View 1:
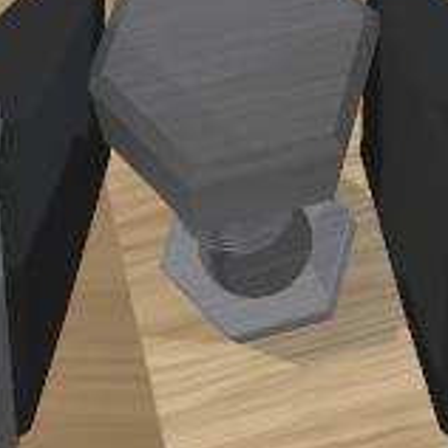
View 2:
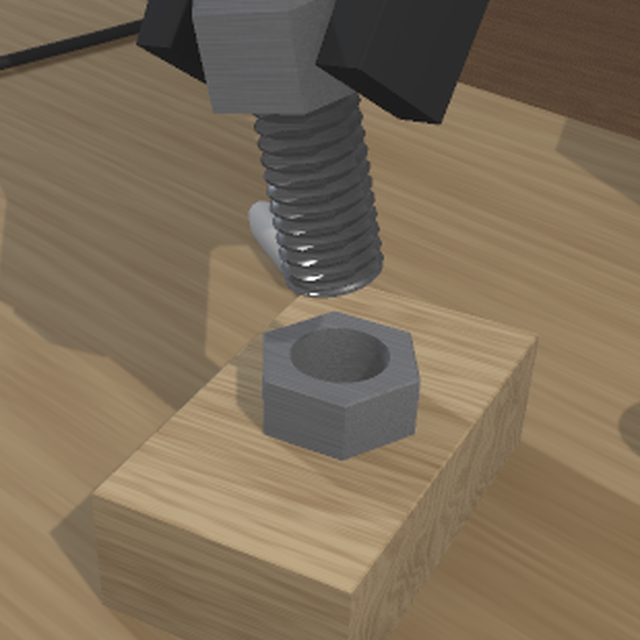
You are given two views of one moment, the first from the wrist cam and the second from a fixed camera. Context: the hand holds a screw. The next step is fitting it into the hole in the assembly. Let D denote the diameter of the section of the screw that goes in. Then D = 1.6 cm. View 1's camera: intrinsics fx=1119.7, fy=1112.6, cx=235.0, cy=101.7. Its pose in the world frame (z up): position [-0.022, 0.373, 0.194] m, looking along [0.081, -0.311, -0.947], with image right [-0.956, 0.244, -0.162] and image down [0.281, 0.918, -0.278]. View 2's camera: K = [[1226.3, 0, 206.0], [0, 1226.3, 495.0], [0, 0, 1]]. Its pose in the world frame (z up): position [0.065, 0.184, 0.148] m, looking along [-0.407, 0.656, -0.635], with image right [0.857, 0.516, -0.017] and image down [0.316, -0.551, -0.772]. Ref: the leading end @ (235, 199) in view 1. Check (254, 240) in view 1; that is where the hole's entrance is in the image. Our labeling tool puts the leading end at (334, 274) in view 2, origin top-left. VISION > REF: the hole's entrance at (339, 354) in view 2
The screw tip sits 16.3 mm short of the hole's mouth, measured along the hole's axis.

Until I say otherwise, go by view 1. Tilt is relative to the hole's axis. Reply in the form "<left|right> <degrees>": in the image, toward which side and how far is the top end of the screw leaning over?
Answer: right 9

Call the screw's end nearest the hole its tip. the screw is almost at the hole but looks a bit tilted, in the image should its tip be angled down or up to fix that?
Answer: its tip should be angled up.

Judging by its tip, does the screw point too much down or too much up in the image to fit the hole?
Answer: down

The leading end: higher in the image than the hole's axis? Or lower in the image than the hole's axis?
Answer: Higher
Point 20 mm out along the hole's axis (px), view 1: (231, 214)
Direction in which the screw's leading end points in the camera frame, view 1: [0.00, 0.39, 0.92]
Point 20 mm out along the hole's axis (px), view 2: (346, 246)
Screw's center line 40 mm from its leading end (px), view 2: (290, 16)
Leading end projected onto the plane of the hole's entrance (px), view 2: (329, 361)
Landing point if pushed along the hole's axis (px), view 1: (253, 221)
